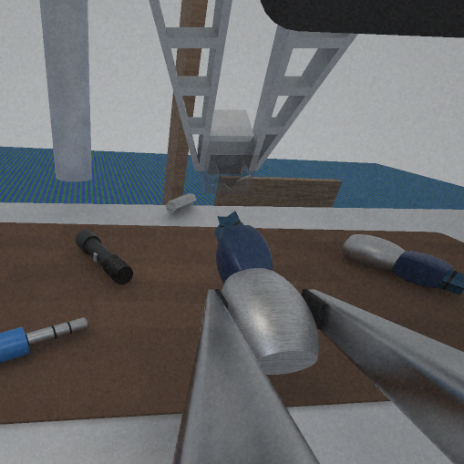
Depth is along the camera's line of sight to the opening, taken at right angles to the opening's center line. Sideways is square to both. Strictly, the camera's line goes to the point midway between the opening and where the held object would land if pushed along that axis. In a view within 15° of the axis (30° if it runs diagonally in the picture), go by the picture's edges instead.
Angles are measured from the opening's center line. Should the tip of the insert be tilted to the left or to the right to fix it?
The tip should be tilted to the right.
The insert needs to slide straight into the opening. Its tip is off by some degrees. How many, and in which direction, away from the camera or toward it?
8 degrees, away from the camera.
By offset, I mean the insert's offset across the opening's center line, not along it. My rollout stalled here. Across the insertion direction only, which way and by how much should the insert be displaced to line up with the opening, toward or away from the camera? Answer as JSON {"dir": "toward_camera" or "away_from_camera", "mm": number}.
{"dir": "toward_camera", "mm": 15.1}
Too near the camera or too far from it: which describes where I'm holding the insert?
Too far from it.
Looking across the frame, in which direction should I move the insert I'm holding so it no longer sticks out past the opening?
To the right.
